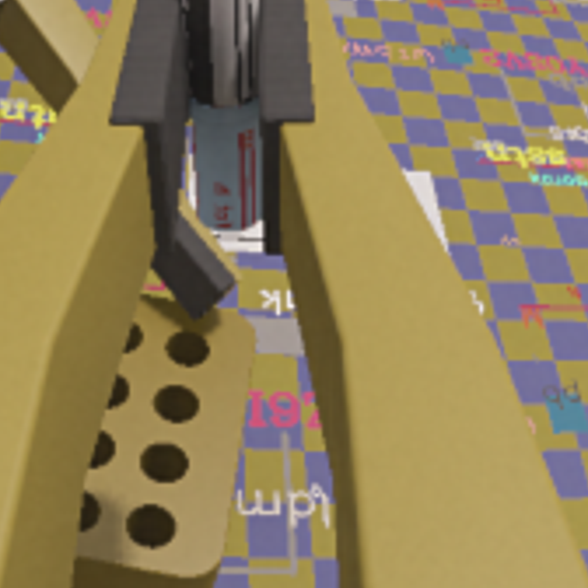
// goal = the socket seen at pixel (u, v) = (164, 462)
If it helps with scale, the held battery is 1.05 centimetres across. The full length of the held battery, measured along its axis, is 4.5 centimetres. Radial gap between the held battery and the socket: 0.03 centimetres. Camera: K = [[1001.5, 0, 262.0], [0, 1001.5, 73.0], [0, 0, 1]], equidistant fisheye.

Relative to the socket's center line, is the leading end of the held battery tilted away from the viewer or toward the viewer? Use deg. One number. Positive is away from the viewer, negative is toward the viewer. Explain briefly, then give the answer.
If it were straight, the held battery would be seen about 45° from end-on
It's seen about 51° from end-on
Its top leans 51 - 45 = 6° away from the viewer, so its leading end points toward the viewer
Answer: -6
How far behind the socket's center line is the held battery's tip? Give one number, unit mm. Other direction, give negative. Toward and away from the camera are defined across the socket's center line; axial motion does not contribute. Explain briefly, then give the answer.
Leading end at (230, 213), socket at (164, 462)
Gap along the axis ≈ 89.4 mm
Pushed straight in, it lands at (179, 489)
Its miss has a component of 24.5 px toward the viewer
Scale that way ≈ 3.79 px/mm
Offset = 24.5 / 3.79 = 6.5 mm
Answer: -6.5
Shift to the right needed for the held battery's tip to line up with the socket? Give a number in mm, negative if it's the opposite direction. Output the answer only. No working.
-4.3
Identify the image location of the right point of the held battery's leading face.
(262, 214)
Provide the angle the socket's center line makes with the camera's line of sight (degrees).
30 degrees
